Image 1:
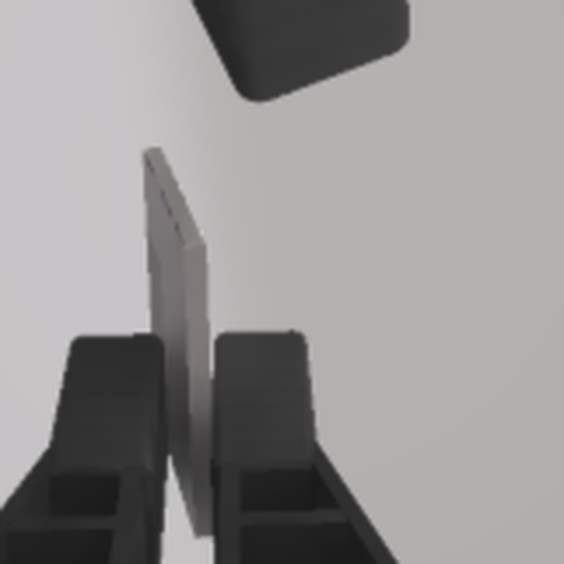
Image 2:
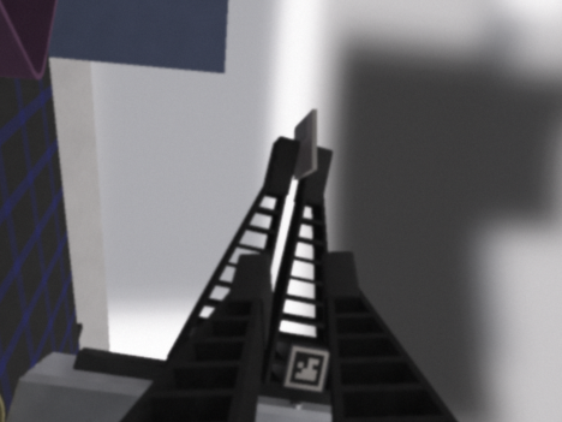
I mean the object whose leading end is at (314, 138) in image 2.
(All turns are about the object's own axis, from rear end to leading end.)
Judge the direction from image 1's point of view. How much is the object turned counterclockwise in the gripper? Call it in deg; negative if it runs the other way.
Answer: 12.2

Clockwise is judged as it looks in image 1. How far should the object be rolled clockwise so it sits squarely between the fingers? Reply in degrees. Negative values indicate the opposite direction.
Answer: 12.2

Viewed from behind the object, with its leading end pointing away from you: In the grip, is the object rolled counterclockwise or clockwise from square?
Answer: clockwise

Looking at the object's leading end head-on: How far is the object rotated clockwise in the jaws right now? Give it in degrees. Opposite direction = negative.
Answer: -12.2
